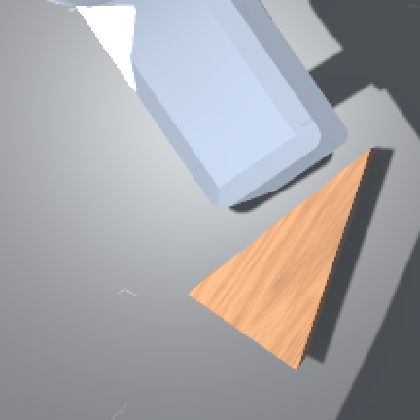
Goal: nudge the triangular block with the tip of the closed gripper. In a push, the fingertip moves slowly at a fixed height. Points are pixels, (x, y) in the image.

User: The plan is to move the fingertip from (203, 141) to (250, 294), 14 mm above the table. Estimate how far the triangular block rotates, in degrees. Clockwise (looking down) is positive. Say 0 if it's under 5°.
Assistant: -32
